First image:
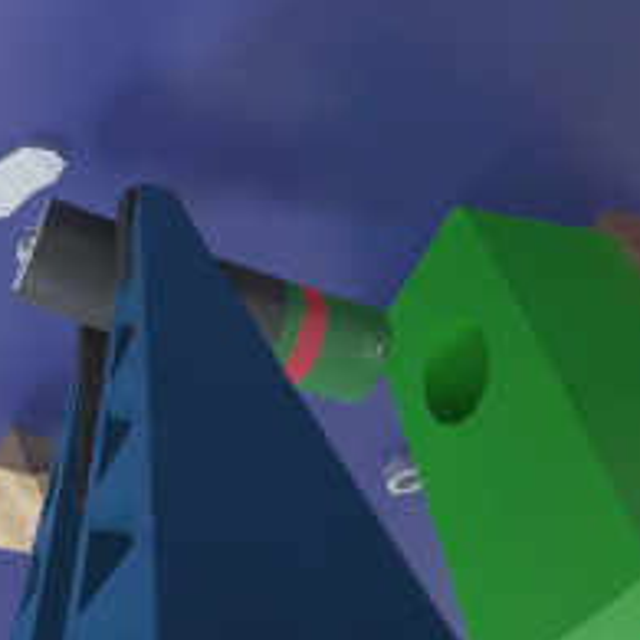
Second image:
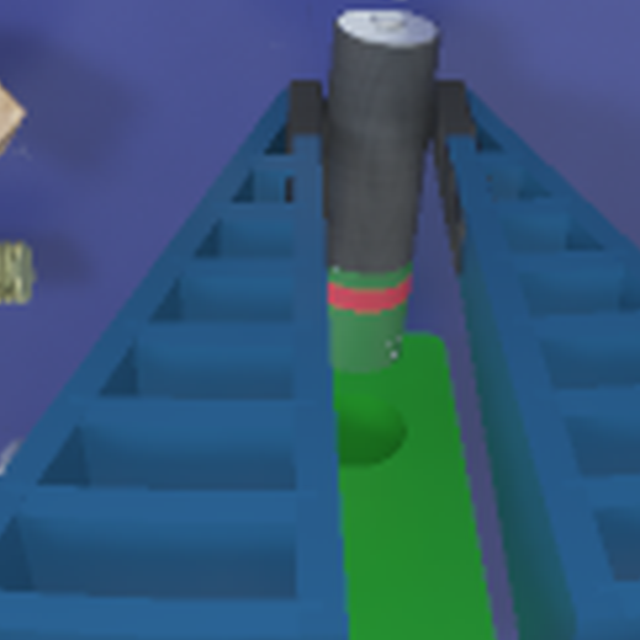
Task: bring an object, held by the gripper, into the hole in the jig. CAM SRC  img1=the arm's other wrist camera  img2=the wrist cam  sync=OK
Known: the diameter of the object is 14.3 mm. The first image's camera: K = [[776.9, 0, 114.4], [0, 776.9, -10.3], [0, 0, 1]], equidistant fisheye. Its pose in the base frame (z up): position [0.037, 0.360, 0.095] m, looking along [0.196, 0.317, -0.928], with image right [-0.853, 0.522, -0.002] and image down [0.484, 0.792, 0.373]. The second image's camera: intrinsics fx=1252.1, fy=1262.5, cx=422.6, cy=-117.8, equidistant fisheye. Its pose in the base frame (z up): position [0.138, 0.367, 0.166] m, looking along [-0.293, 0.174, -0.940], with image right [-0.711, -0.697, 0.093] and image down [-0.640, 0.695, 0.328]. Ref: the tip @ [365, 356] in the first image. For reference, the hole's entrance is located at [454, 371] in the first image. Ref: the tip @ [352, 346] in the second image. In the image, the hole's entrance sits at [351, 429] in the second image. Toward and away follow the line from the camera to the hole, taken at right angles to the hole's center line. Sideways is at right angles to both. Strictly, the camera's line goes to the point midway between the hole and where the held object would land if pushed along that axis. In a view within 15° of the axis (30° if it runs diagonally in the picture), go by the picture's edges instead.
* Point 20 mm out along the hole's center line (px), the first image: [339, 361]
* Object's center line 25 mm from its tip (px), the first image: [207, 309]
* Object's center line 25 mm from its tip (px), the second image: [369, 196]
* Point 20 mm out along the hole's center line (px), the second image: [353, 329]
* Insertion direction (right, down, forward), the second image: [-0.04, 0.94, 0.33]
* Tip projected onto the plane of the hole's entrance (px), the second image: [351, 422]
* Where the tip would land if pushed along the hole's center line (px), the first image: [451, 364]
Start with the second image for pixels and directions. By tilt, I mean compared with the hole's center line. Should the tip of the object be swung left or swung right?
It should be swung right.
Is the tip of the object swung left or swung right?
It's swung left.
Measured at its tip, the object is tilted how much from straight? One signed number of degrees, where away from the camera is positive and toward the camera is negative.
-6°
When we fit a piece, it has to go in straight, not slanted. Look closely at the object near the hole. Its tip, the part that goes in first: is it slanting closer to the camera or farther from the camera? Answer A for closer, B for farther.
A
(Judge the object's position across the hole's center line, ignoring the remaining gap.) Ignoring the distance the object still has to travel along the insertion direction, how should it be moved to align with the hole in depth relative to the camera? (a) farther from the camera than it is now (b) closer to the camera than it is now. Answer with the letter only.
b
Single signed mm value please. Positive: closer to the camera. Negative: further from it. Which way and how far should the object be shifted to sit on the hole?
1.5
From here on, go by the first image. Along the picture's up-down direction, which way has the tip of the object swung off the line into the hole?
Downward
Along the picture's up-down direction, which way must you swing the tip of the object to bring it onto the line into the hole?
Upward
